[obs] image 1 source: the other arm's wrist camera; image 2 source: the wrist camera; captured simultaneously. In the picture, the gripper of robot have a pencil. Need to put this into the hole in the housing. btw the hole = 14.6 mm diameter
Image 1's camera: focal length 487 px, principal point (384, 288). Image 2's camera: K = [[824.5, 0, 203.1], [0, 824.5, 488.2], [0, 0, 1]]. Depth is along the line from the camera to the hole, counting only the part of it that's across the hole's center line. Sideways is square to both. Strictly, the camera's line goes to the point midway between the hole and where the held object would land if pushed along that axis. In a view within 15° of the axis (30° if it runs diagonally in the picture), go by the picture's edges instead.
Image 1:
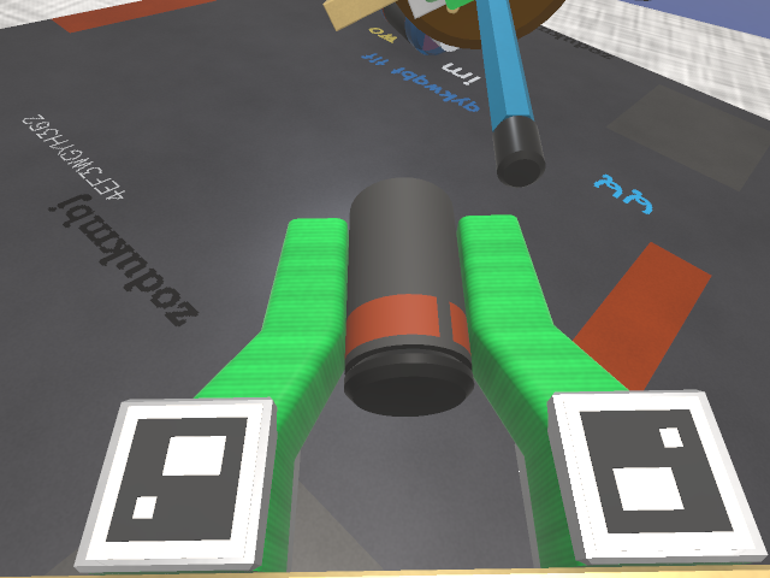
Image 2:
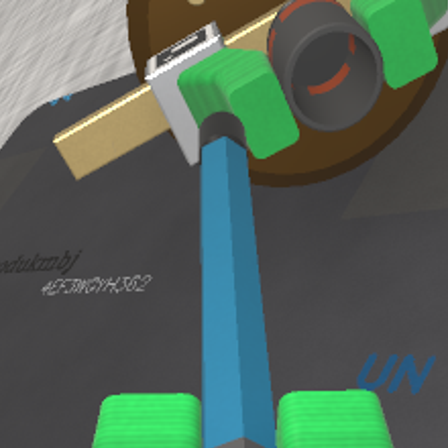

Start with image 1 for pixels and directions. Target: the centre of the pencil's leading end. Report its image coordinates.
(521, 173)

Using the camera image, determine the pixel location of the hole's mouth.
(401, 213)

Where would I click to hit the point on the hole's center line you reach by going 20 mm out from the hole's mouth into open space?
(398, 133)

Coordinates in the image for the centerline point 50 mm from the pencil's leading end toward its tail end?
(497, 28)

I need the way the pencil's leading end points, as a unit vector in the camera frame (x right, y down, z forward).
[-0.05, 0.80, -0.60]

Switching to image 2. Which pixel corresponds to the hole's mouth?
(334, 79)

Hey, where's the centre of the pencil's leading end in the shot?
(221, 133)

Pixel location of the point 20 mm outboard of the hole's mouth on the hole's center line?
(355, 112)

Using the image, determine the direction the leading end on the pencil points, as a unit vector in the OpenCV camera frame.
[0.00, -0.69, 0.72]

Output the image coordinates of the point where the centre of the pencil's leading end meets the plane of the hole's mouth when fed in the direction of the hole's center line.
(219, 123)

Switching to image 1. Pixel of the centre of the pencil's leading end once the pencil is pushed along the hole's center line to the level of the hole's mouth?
(527, 199)

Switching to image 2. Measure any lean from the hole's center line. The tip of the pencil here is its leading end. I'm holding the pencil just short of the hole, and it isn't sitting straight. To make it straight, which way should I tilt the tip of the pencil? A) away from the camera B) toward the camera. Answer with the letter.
A

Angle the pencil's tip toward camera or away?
away

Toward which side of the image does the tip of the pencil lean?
Right

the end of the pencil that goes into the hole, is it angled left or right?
right
